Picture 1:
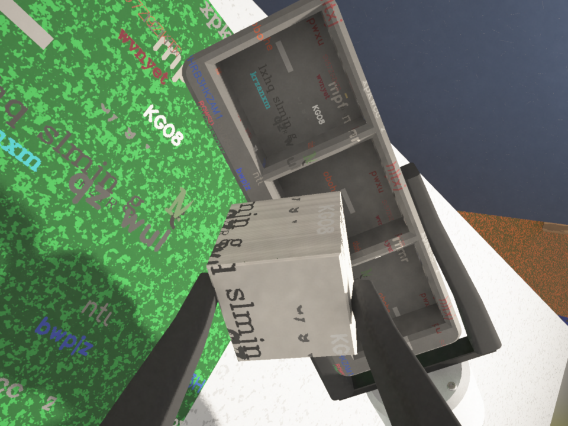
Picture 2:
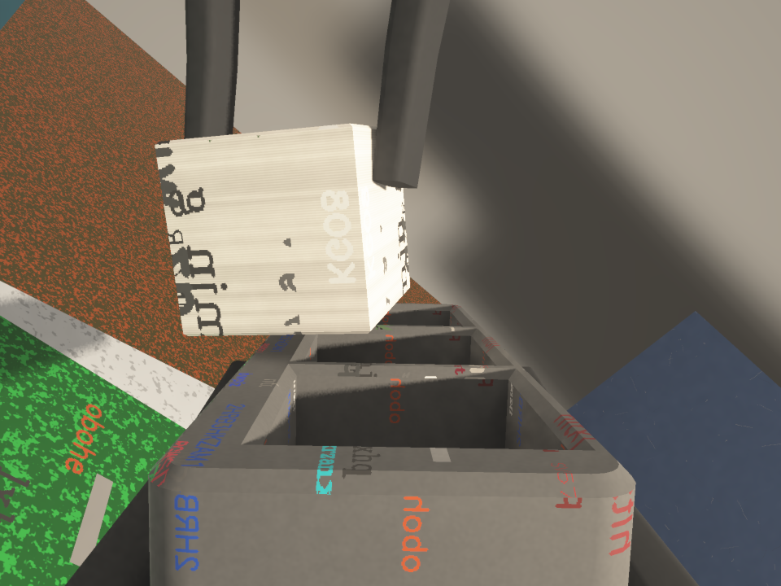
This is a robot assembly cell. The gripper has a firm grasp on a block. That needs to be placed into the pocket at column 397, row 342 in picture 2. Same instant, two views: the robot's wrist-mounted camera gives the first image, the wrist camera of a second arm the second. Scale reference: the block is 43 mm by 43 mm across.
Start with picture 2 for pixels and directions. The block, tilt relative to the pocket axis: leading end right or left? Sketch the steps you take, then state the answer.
Leading end at (308, 311)
30 mm back along its center line: (295, 188)
If it were straight, that would be at (309, 187)
The difference has a component of 13.9 px left
At about 4.22 px/mm, that's 13.9 / 4.22 = 3.3 mm
Its back end leans asin(3.3 / 30) = 6° that way, so its leading end points right
Final answer: right
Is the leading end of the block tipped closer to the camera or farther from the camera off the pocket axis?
farther
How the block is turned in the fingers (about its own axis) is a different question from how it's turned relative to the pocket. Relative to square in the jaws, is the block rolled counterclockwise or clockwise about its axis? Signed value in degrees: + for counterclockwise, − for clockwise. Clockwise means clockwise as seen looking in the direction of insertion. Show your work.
Across its leading end, its midline runs from (231, 312) to (390, 309)
Square in the fingers, that would run from (241, 308) to (383, 314)
So it's rolled about 14° counterclockwise
Final answer: 14
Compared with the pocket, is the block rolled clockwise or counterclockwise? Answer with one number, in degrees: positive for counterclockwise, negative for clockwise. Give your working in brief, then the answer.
Across its leading end, its midline runs from (231, 312) to (390, 309)
Matched to the pocket, that would run from (223, 318) to (392, 304)
So it's rolled about 15° clockwise
Final answer: -15
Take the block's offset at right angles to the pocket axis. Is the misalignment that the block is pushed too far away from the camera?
No
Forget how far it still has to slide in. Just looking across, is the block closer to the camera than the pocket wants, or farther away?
closer
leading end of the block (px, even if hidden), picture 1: (294, 242)
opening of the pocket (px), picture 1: (341, 208)
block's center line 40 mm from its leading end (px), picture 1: (285, 308)
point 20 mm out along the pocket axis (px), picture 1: (345, 228)
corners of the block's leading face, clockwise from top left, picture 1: (234, 204), (338, 192), (351, 278), (256, 286)
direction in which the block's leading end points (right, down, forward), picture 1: [0.10, -0.50, 0.86]
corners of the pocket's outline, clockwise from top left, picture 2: (317, 325), (471, 329), (502, 363), (300, 359)
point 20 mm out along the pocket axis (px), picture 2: (400, 263)
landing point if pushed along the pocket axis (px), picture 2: (307, 342)
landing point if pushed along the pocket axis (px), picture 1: (295, 234)
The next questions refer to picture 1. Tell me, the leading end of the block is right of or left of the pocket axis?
left
